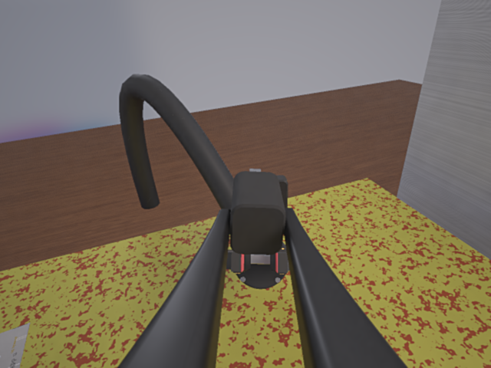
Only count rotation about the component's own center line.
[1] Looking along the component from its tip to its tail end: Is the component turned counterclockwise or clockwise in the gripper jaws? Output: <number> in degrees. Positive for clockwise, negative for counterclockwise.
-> -5
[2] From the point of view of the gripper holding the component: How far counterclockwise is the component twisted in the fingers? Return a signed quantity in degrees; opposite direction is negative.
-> -5
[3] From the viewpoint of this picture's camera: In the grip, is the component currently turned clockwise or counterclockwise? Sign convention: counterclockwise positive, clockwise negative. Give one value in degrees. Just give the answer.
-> -5
